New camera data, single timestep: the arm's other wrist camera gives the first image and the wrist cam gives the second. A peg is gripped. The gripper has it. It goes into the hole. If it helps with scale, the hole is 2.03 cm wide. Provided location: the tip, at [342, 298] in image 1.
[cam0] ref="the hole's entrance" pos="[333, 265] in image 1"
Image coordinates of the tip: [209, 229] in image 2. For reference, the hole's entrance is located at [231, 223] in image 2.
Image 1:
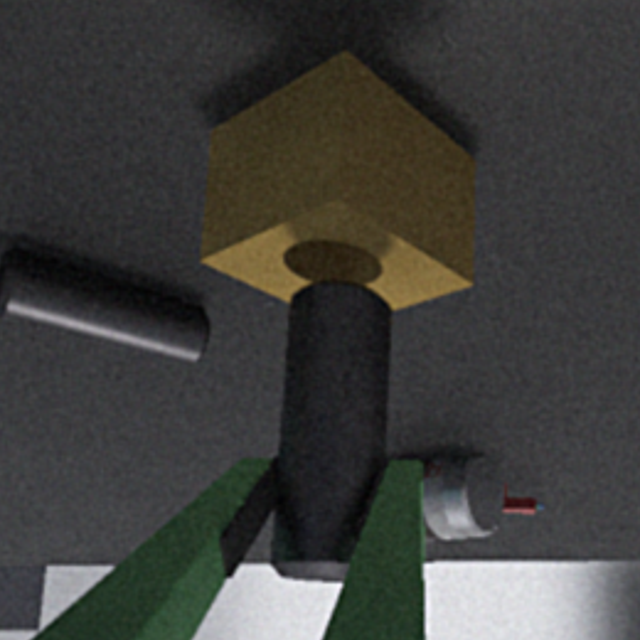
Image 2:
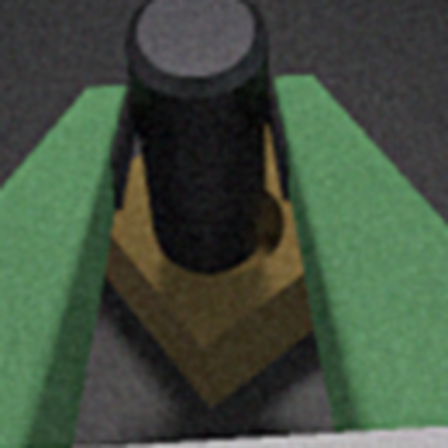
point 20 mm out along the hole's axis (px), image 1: [328, 356]
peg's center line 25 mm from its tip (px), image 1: [334, 420]
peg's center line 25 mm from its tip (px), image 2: [204, 152]
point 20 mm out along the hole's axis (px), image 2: [227, 166]
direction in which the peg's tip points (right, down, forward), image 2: [0.01, 0.58, 0.81]
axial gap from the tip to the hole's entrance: 11 mm
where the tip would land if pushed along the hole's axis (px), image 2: [212, 257]
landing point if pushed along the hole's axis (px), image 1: [345, 248]

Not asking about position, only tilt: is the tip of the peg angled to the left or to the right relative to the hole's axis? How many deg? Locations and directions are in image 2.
1° left

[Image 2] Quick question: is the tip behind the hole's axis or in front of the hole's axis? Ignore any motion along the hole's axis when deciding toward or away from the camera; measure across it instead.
in front

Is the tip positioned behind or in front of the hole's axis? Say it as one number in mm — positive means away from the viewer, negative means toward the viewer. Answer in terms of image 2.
-7

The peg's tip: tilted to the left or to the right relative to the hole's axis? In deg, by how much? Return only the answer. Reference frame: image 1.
1° right

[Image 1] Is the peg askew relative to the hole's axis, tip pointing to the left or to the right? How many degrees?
1° right
